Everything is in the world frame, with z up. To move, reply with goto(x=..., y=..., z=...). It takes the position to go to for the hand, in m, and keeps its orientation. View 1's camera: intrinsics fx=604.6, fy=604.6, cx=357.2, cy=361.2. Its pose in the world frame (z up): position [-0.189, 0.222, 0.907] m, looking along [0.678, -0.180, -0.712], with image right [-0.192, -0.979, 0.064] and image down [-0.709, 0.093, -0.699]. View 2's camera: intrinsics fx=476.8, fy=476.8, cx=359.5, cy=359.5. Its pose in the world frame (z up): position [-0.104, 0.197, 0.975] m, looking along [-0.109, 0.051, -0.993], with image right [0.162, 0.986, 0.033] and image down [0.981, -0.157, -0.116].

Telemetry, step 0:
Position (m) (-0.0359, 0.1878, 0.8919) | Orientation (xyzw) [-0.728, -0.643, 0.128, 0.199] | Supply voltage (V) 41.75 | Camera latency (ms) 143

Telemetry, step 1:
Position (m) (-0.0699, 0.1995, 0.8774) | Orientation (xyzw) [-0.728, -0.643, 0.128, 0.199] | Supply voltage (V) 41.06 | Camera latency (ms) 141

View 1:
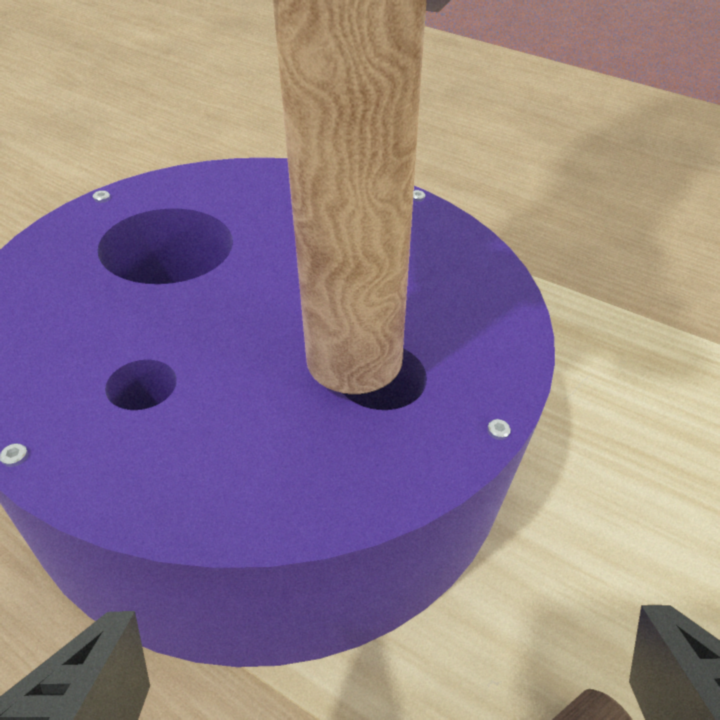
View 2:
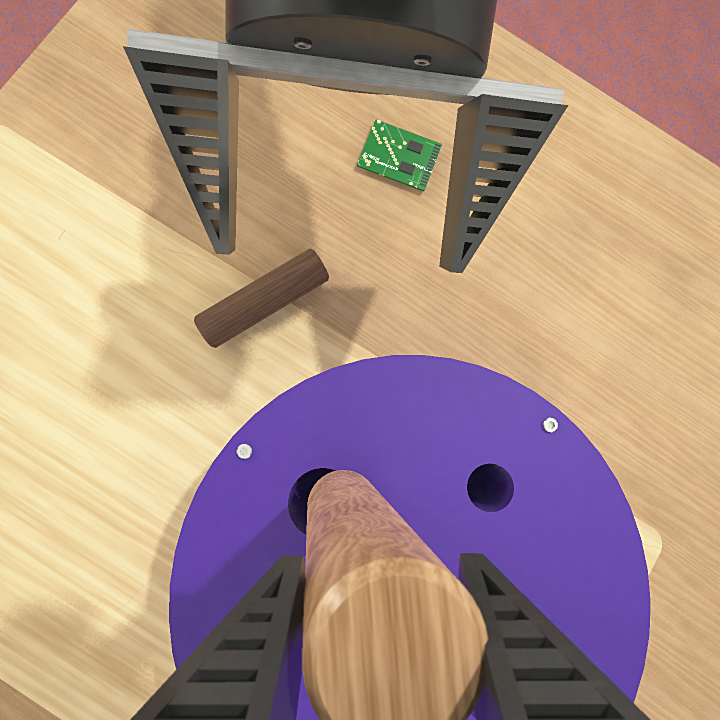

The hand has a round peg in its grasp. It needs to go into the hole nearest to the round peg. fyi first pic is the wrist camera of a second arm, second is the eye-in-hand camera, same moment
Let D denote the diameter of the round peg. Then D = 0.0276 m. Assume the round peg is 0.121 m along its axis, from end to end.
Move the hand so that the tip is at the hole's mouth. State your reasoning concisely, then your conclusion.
Now at (-0.0699, 0.1995, 0.8774)
Move by (-0.0012, -0.0080, -0.0049)
x: -0.0699 - 0.0012 = -0.0711
y: 0.1995 - 0.0080 = 0.1915
z: 0.8774 - 0.0049 = 0.8725
Final answer: goto(x=-0.0711, y=0.1915, z=0.8725)
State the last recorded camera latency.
141 ms
